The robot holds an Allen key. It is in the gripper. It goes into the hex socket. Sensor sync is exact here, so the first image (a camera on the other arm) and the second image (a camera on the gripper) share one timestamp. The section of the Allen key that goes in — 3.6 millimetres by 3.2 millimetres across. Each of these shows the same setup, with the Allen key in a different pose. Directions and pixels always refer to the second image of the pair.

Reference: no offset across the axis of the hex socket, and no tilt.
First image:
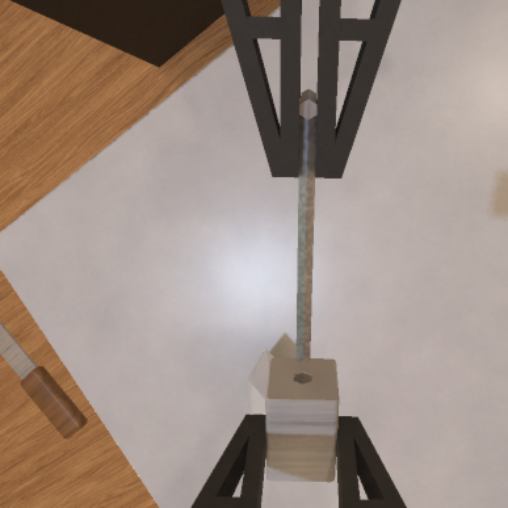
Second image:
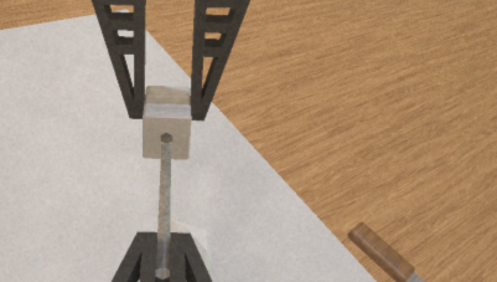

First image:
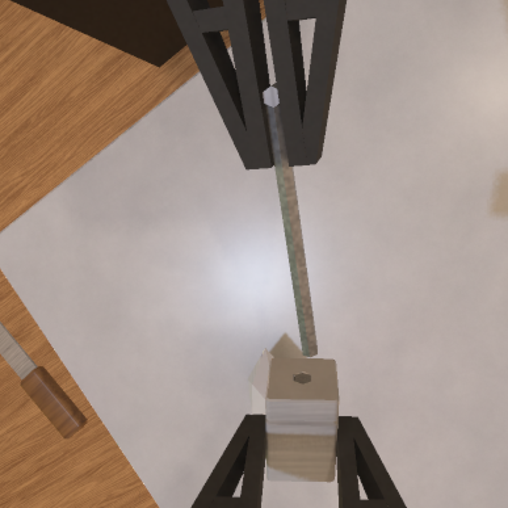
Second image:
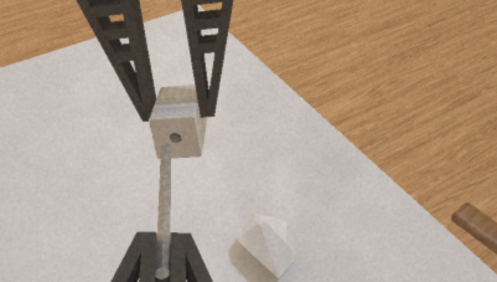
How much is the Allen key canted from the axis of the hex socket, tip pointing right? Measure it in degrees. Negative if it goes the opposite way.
-8

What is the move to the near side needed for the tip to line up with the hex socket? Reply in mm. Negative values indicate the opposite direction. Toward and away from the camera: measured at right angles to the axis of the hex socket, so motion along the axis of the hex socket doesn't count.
-1

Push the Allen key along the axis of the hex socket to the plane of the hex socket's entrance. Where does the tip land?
(169, 133)

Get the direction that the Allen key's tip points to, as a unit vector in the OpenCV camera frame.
[0.01, -0.45, 0.89]

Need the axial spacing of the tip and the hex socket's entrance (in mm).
8 mm

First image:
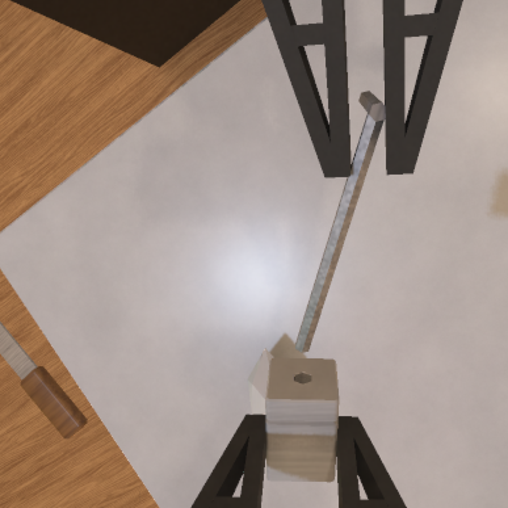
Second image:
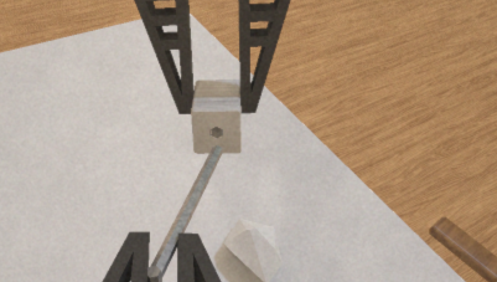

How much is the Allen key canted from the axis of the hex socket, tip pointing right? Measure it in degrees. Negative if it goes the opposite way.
14

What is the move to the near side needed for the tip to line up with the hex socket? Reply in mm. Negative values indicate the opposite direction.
2

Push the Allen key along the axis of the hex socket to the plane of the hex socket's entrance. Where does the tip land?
(218, 139)

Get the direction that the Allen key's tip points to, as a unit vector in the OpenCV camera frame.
[0.35, -0.44, 0.83]

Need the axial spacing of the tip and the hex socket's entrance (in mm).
6 mm

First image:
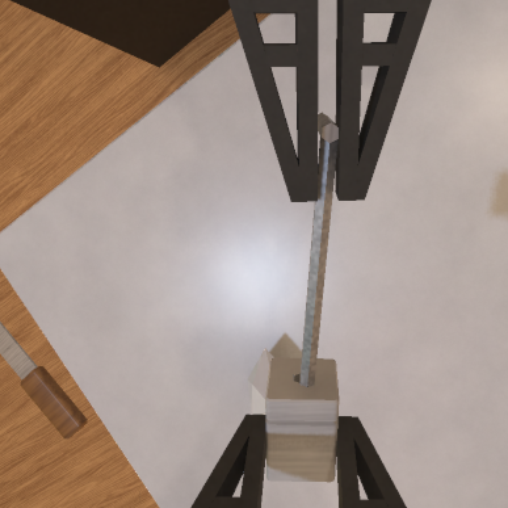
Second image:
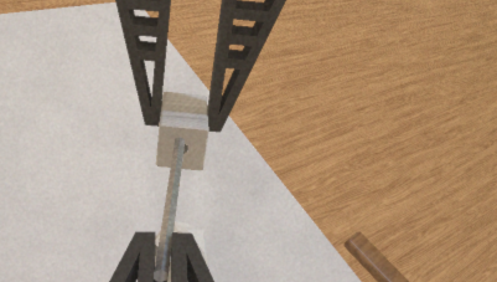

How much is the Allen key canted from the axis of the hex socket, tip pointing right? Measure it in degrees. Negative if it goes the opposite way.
3

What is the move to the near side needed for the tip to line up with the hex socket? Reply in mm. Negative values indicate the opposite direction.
-4

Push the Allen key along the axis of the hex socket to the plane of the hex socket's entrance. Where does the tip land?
(179, 139)

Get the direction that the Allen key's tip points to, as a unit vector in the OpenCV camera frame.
[0.10, -0.50, 0.86]

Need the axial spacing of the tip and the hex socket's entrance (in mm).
1 mm

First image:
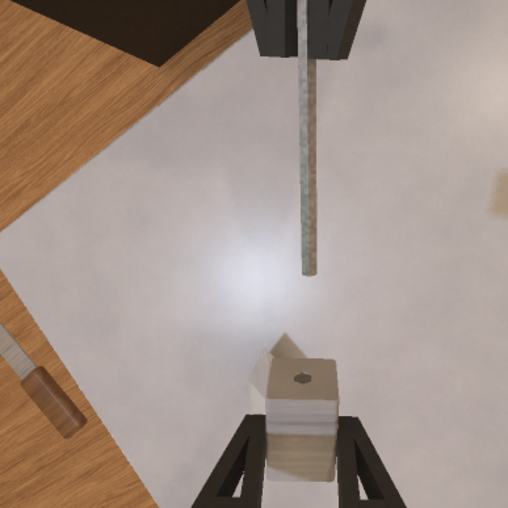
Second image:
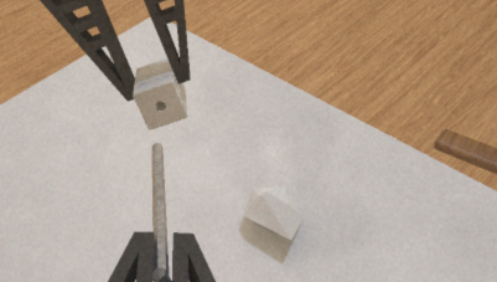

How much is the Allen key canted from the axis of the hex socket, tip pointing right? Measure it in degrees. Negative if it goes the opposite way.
-2

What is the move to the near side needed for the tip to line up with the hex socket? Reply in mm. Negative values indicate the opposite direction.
1

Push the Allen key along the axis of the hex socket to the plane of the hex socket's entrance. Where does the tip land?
(158, 108)

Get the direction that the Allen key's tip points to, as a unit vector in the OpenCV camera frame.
[-0.03, -0.45, 0.89]

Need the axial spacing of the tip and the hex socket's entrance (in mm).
26 mm
